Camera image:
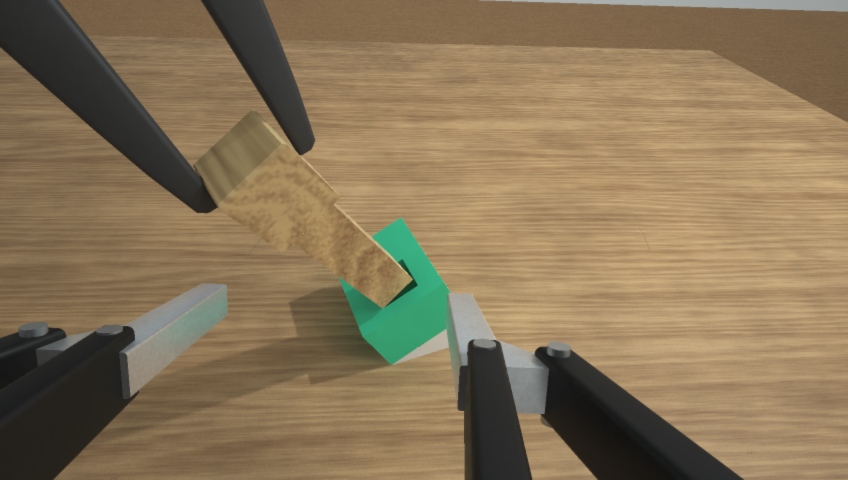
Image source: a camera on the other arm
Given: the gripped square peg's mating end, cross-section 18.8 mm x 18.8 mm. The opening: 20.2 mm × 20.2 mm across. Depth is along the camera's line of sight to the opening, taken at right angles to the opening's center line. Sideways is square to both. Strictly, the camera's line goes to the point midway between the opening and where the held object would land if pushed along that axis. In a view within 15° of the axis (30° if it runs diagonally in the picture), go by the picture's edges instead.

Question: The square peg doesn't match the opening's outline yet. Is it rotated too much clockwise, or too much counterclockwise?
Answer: It's rotated too much counterclockwise.
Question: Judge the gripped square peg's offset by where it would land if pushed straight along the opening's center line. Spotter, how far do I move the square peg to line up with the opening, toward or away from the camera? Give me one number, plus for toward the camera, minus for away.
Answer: -1.3 mm
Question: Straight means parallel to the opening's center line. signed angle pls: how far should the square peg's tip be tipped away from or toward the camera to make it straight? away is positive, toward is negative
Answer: -9°
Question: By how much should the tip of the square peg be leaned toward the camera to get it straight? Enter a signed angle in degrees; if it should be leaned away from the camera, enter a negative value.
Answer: 9°
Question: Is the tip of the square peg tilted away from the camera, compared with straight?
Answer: Yes
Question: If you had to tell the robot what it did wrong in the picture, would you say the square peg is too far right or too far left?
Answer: I'd say it's too far left.
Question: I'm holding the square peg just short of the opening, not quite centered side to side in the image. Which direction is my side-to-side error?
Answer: Leftward.
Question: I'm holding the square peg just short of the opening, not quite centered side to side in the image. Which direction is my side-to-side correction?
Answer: Rightward.
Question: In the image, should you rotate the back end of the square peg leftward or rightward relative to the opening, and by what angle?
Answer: Rightward, 7°
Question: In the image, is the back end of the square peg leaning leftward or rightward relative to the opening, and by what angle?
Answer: Leftward, 7°
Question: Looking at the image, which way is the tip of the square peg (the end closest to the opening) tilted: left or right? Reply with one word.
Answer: right
